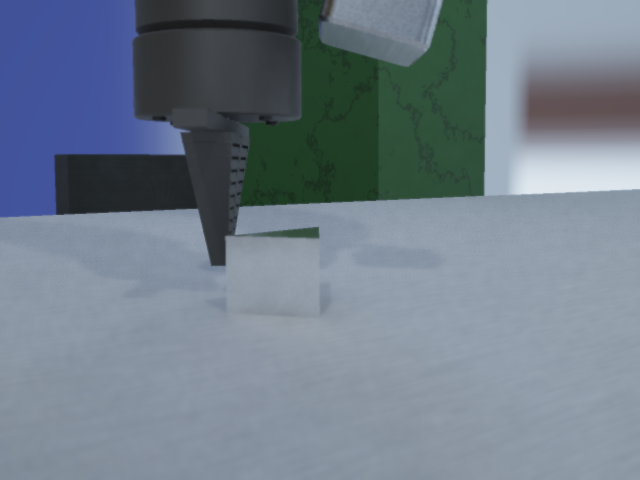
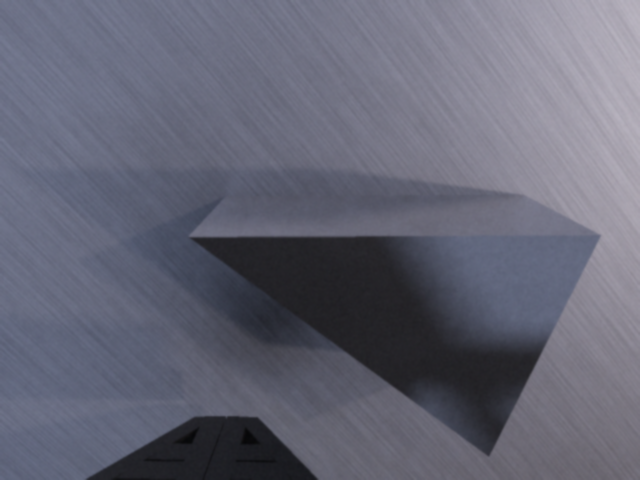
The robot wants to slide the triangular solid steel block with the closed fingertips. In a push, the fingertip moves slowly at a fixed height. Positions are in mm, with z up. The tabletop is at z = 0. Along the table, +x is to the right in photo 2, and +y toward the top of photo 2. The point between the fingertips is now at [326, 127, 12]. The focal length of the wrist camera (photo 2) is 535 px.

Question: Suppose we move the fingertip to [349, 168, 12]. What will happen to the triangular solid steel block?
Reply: It slides, and turns clockwise by about 50° (seen from above).

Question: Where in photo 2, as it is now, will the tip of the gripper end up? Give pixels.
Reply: [379, 182]

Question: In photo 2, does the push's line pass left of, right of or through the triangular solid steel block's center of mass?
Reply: Left of it
